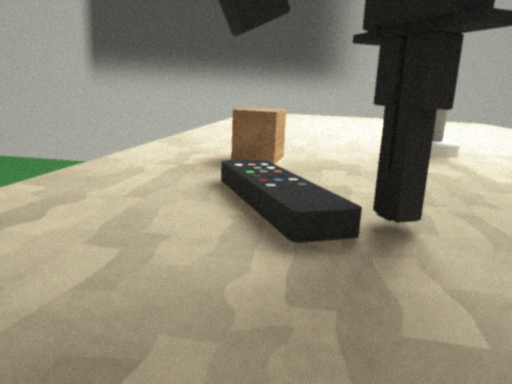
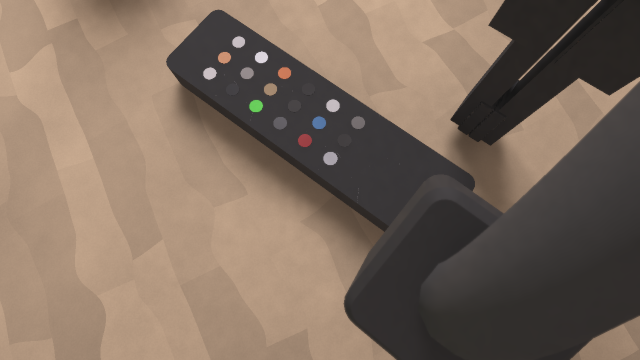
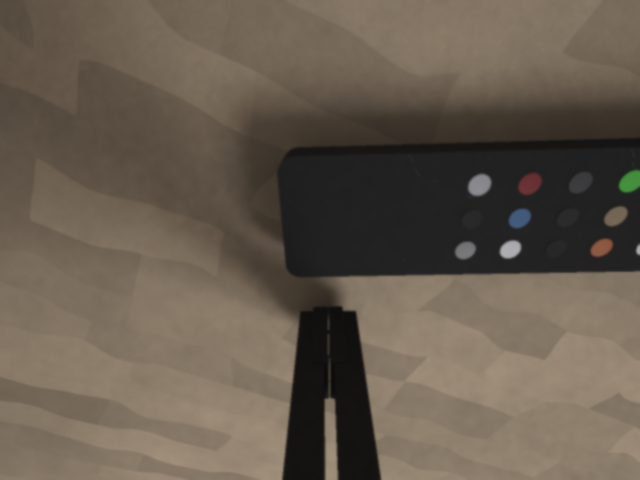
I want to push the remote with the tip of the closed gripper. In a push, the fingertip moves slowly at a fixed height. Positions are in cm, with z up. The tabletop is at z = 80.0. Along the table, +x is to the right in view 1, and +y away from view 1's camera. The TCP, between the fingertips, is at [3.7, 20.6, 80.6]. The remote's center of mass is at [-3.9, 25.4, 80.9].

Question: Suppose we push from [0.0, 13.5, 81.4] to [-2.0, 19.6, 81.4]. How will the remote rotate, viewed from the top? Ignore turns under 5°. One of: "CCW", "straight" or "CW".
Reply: straight
